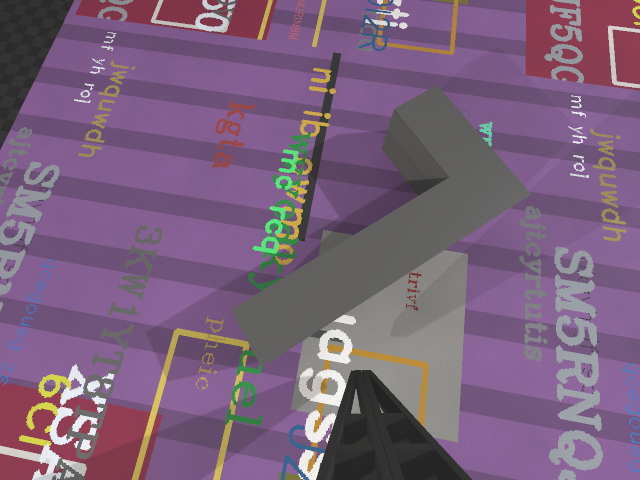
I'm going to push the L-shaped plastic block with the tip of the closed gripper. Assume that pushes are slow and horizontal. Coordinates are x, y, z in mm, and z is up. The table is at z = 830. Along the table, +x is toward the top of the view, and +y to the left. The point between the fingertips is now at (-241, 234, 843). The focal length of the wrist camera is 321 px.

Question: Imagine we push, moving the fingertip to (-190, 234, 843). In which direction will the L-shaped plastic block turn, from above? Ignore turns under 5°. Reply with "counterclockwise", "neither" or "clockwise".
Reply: clockwise

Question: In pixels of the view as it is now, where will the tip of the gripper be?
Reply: (355, 245)
